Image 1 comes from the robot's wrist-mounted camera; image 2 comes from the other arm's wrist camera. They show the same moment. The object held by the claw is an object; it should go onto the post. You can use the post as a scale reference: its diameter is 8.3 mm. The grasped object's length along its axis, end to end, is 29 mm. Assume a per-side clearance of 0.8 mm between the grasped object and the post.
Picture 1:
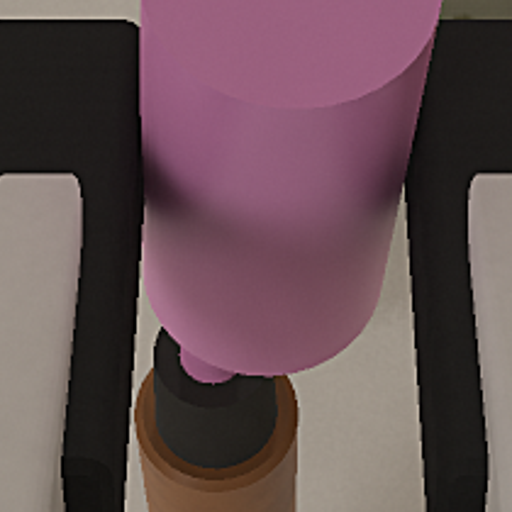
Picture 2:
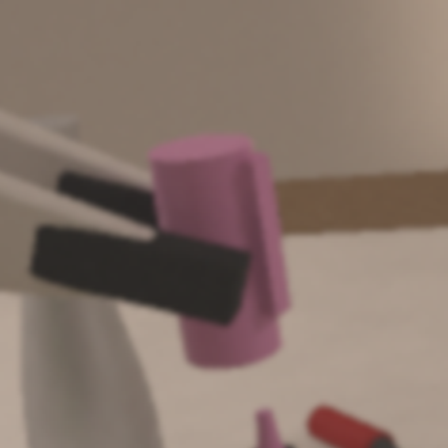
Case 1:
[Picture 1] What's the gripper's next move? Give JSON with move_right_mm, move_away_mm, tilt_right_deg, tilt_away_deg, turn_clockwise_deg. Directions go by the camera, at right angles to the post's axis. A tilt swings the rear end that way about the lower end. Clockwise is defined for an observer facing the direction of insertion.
{"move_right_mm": -3.2, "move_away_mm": 2.1, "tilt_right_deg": -3, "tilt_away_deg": -1, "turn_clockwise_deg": 0}
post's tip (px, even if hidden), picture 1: (209, 310)
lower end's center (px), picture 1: (262, 267)
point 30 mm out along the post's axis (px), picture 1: (193, 56)
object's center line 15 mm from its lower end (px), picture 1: (276, 133)
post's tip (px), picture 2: (263, 411)
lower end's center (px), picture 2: (233, 352)
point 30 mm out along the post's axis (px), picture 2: (228, 205)
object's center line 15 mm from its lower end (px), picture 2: (216, 248)
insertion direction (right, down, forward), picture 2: [0.11, 0.95, 0.31]
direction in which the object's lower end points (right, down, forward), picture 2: [0.09, 0.93, 0.35]
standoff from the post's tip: 10.2 mm
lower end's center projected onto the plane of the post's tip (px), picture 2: (245, 421)
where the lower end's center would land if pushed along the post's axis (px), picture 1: (263, 340)

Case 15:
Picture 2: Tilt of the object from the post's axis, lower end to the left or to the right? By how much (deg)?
0°
